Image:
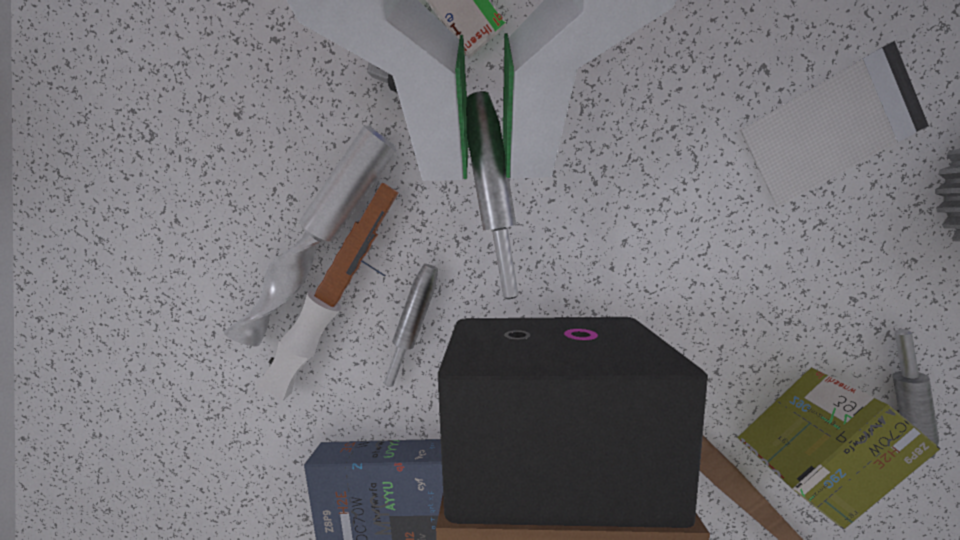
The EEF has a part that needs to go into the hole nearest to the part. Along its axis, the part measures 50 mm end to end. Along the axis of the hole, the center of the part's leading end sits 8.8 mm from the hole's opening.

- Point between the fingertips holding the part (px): (486, 154)
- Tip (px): (511, 297)
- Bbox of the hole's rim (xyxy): [508, 331, 526, 338]
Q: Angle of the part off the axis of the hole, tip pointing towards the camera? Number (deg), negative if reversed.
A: 1.8
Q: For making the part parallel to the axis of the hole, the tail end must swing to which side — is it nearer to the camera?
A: Yes
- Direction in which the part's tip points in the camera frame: [0.17, 0.98, 0.12]
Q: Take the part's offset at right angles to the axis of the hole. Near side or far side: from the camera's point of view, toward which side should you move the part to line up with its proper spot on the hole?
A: Near side
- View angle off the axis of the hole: 70.3°
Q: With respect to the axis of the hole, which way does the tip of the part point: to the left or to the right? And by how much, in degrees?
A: Right, 8.6°
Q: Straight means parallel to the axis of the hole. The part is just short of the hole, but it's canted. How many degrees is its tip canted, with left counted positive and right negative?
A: -8.6°
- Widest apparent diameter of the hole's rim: 18 px
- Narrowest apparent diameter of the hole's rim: 6 px
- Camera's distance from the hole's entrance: 9.0 cm
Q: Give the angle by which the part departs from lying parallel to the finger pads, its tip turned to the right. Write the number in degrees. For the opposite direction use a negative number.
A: 8.5
